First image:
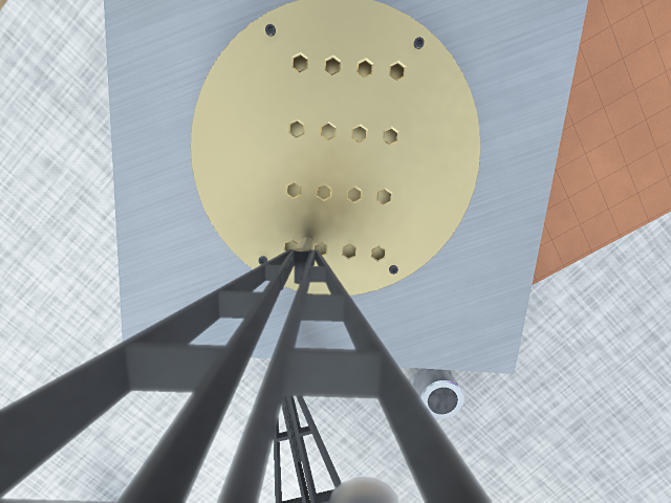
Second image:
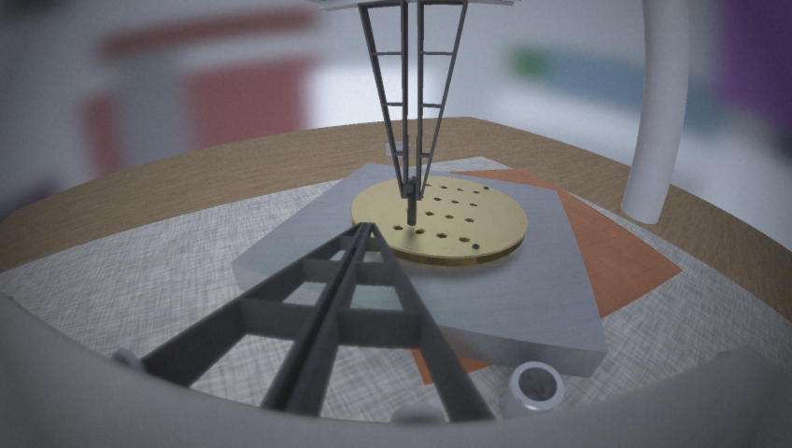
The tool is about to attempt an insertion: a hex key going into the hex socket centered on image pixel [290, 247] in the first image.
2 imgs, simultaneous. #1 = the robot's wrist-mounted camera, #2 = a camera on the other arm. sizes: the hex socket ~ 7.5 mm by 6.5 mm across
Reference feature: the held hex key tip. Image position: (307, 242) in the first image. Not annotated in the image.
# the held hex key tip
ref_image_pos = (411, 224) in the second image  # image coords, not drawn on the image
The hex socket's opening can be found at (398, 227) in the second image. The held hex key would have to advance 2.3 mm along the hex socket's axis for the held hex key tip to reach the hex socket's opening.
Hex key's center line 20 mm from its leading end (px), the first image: (303, 251)
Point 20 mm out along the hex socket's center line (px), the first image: (285, 255)
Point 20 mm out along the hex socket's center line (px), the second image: (398, 201)
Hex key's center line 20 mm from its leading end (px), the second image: (412, 198)
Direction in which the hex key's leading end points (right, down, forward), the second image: [0.01, 0.87, 0.50]
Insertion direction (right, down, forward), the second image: [-0.01, 0.88, 0.48]
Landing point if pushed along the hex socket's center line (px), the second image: (411, 227)
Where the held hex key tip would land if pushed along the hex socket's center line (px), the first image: (308, 241)
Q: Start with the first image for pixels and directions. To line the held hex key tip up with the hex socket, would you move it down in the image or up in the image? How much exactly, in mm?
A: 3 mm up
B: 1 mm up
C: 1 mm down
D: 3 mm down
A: D
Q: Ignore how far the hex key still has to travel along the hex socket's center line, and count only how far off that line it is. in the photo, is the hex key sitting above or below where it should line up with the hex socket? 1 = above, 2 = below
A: 1
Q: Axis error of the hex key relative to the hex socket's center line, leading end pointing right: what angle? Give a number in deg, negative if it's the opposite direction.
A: 1
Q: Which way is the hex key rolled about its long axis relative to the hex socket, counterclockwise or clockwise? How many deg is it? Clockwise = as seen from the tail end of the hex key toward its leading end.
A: 2° counterclockwise
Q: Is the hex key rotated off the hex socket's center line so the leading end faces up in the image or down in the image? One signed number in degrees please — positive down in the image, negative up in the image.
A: -2
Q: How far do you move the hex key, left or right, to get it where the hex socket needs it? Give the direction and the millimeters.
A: 9 mm left
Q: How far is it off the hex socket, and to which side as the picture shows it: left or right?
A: 9 mm to the right
